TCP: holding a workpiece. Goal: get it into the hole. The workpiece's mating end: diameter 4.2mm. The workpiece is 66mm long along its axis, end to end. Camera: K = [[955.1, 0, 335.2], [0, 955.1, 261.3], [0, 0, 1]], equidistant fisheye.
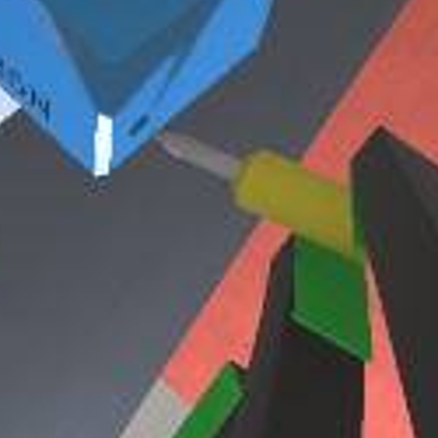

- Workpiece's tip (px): (150, 131)
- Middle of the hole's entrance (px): (139, 125)
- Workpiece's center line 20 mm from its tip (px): (240, 172)
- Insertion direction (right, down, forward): [-0.75, -0.66, 0.07]
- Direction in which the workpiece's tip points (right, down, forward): [-0.90, -0.42, 0.13]
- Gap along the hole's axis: 2 mm
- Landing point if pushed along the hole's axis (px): (143, 125)
